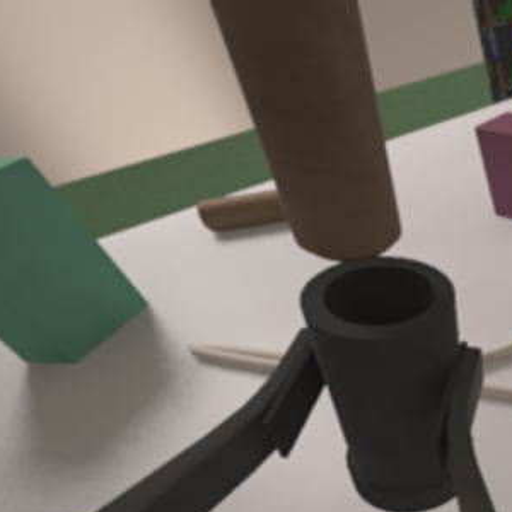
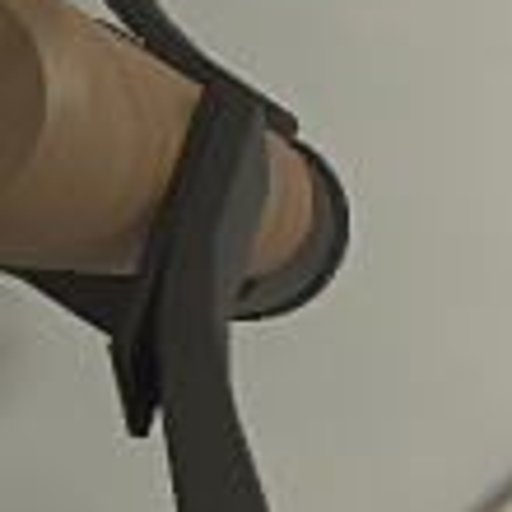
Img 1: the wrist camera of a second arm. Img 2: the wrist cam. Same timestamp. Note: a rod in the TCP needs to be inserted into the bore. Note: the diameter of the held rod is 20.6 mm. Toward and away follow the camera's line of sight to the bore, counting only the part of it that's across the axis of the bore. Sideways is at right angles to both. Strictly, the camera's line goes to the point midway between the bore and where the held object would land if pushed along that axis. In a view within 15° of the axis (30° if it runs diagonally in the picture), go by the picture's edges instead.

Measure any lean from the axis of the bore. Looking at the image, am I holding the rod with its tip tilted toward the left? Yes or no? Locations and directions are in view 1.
No
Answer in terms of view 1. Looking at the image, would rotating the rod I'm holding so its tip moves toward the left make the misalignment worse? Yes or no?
No
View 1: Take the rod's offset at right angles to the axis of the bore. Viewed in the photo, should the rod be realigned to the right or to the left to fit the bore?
Right
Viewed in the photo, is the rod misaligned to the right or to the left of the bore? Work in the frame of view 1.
Left
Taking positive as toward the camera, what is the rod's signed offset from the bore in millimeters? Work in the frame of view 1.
-10.2 mm
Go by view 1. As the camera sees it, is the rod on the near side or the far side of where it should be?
the far side
